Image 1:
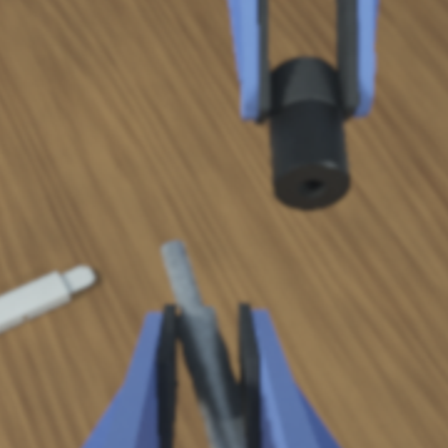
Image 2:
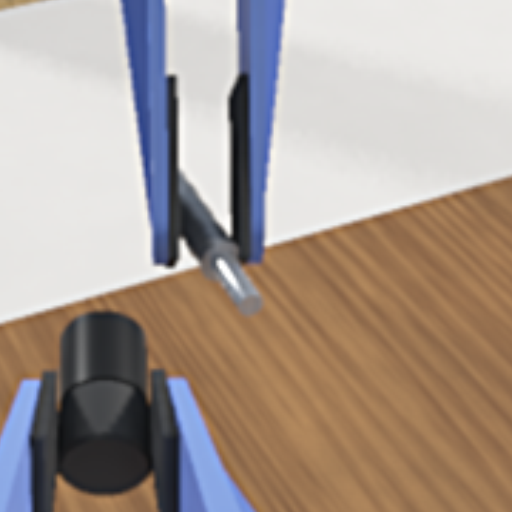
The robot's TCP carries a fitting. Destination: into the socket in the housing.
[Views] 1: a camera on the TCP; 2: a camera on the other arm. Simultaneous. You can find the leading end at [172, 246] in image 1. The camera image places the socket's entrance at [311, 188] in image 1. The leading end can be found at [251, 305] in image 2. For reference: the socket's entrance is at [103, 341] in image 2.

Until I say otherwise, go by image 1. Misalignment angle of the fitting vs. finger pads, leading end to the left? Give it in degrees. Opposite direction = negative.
15

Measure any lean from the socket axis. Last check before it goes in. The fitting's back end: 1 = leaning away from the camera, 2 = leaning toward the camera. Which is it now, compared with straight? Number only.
1

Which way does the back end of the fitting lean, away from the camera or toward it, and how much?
Away from the camera, 8 degrees.

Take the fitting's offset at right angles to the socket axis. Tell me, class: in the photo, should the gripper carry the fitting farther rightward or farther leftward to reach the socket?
It should carry it farther rightward.

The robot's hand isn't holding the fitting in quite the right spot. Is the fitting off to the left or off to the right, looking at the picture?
It's off to the left.

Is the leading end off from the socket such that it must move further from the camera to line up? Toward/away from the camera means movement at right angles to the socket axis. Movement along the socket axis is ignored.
no

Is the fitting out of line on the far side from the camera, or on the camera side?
On the far side from the camera, 1.1 mm.

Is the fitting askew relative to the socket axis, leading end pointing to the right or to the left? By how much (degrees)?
left, 15°

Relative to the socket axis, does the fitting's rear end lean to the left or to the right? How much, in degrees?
right, 15°
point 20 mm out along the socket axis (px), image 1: [319, 271]
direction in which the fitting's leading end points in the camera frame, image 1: [-0.25, -0.88, 0.41]
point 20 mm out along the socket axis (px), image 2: [102, 270]
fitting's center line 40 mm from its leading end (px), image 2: [182, 205]
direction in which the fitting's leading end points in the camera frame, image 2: [0.23, 0.59, -0.78]
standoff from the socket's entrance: 1.18 cm
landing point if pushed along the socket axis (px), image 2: [257, 348]
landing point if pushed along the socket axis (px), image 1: [172, 199]
